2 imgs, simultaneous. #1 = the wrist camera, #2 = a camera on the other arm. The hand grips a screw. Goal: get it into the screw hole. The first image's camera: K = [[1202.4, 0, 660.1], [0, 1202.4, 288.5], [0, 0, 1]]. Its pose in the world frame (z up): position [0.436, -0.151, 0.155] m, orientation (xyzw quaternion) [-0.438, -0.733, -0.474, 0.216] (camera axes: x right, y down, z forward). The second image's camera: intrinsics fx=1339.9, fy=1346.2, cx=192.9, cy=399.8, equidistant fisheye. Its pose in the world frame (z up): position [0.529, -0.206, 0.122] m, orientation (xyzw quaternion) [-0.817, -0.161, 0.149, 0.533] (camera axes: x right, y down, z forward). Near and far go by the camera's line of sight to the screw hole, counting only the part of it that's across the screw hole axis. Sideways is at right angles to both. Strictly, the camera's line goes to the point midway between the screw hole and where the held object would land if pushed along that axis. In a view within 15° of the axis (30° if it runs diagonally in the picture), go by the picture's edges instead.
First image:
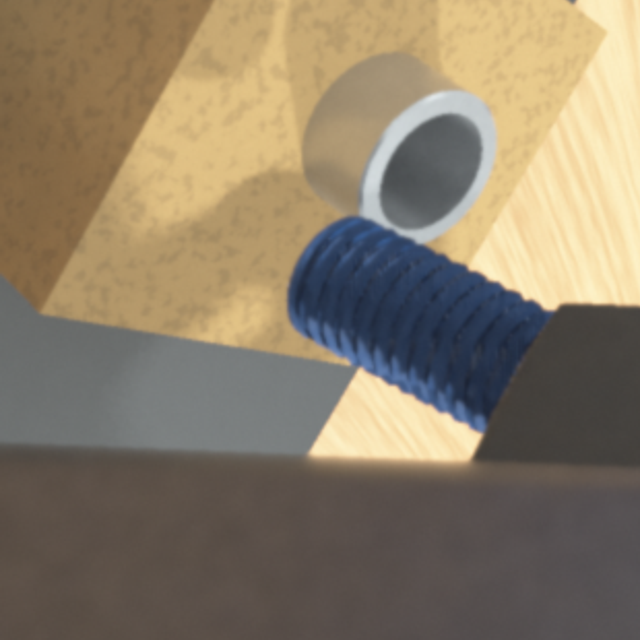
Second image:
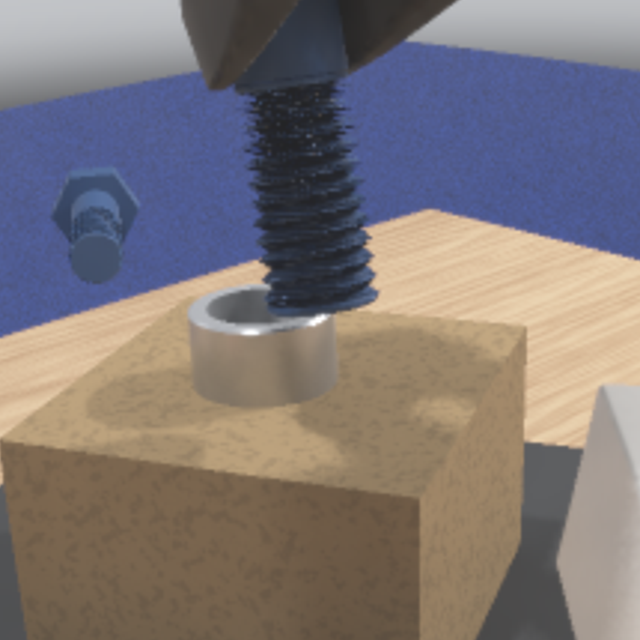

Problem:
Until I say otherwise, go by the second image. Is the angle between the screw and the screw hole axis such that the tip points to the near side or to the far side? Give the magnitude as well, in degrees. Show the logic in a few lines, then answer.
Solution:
If it were straight, the screw would be seen about 71° from end-on
It's seen about 80° from end-on
Its back end leans 80 - 71 = 9° to the far side, so its tip points to the near side
Answer: near side, 9 deg
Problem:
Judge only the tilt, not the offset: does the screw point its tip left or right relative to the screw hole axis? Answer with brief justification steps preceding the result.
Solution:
Tip at [322, 305]
30 mm back along its center line: [291, 85]
If it were straight, that would be at [313, 86]
The difference has a component of 20.8 px left
At about 7.62 px/mm, that's 20.8 / 7.62 = 2.7 mm
Its back end leans asin(2.7 / 30) = 5° that way, so its tip points right
Answer: right
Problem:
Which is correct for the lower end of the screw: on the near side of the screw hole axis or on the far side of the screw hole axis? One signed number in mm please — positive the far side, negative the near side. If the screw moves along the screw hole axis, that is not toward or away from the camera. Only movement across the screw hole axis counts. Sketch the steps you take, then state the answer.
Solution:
The second image: tip at [322, 305], screw hole at [261, 305]
The first image: tip at [333, 275], screw hole at [432, 172]
Let g be the gap along the axis, d the offset away from the second image's camera, and s the offset to the right in the second image
s ≈ 8.8 mm
In the second image it looks -0.4 mm out along the axis: 0.95 g + 0.32 d - 0.01 s = -0.4
In the first image it looks 16.4 mm across the axis (down is positive): -0.51 d + 0.86 s = 16.4
Solving: g = 5.5 mm, d = -17.3 mm
Answer: -17.3
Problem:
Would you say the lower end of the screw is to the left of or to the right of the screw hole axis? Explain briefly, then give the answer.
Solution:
Tip at [322, 305], screw hole at [261, 305]
Gap along the axis ≈ 5.6 mm
Pushed straight in, it lands at [324, 344]
Its miss has a component of 61.4 px right
Scale that way ≈ 6.96 px/mm
Offset = 61.4 / 6.96 = 8.8 mm
Answer: right
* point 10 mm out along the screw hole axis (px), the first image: [485, 210]
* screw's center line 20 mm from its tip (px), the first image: [468, 346]
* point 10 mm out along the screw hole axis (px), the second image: [257, 241]
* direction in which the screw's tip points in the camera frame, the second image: [0.15, 0.96, 0.23]
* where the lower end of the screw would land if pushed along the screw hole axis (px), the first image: [304, 252]
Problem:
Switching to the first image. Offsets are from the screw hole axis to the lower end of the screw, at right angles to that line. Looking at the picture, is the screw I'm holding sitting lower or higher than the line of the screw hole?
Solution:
lower
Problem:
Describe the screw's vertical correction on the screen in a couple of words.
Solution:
Move it up
